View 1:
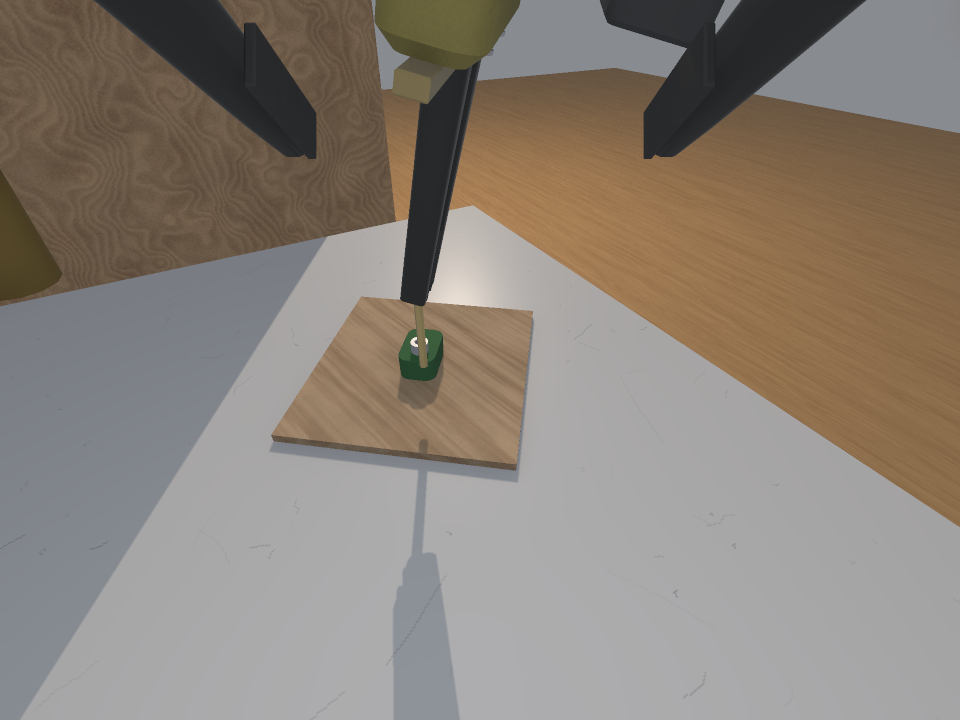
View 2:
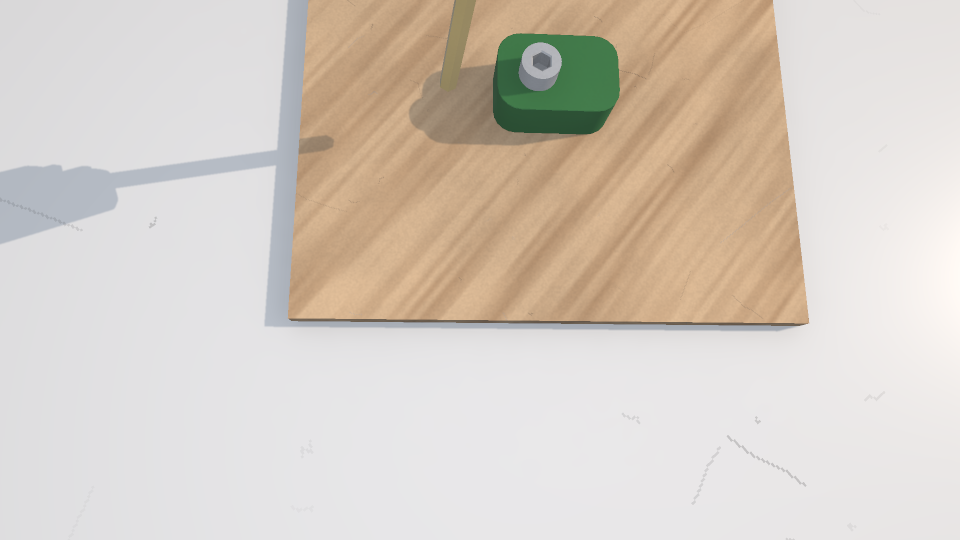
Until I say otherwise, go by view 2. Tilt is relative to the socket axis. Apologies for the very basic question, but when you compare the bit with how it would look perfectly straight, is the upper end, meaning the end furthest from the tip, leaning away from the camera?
Yes
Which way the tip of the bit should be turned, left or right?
It should be turned to the right.
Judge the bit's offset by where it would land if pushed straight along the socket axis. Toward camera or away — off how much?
12.6 mm toward the camera.
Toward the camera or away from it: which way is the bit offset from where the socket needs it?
Toward
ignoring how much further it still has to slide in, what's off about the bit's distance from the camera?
it's too close
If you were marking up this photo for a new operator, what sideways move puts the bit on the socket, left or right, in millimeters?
Right, 22.4 mm
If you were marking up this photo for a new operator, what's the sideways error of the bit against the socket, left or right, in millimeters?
Left, 22.4 mm
